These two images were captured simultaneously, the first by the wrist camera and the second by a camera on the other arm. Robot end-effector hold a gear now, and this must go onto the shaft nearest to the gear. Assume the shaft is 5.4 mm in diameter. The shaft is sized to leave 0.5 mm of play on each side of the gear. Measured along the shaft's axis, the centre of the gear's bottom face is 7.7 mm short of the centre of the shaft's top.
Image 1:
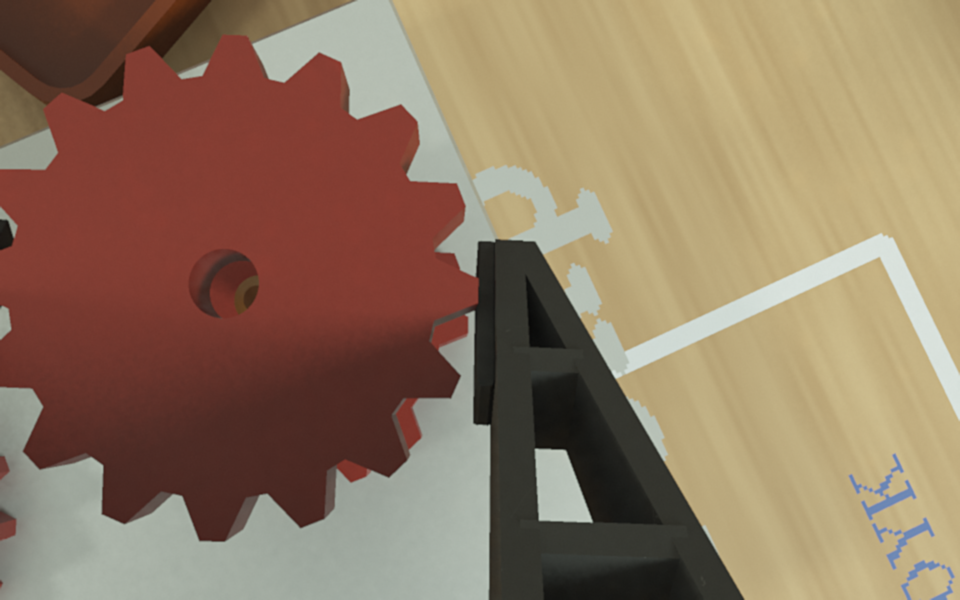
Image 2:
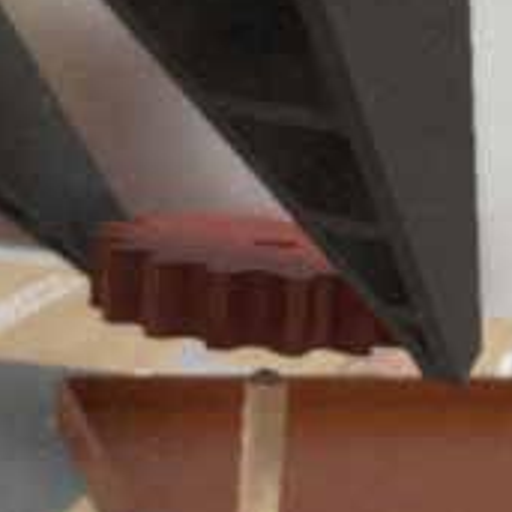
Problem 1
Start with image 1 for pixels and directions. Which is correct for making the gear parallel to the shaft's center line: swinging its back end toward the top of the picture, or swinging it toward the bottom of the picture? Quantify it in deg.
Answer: 0.0°
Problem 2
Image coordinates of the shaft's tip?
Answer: [257, 299]
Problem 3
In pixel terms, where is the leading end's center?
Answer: [242, 292]
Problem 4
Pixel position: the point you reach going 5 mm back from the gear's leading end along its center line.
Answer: [232, 288]
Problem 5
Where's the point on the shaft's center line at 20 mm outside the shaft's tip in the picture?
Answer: [220, 280]
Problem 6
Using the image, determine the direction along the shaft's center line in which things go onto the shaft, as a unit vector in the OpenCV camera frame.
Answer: [-0.03, 0.08, 1.00]
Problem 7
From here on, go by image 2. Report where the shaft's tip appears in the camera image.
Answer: [267, 371]
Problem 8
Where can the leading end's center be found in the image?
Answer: [269, 314]
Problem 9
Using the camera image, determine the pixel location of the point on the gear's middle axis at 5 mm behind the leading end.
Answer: [271, 277]
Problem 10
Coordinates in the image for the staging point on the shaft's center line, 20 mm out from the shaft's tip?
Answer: [277, 221]
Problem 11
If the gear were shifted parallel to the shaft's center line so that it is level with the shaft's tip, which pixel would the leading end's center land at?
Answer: [265, 371]
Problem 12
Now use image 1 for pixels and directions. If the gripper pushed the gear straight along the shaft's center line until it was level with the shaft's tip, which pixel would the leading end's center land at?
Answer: [255, 299]
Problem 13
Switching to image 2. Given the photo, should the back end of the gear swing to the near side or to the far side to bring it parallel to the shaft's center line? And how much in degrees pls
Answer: 0.1° to the near side
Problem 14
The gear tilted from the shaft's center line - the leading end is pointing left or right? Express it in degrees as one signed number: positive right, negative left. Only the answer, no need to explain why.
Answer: 0.0
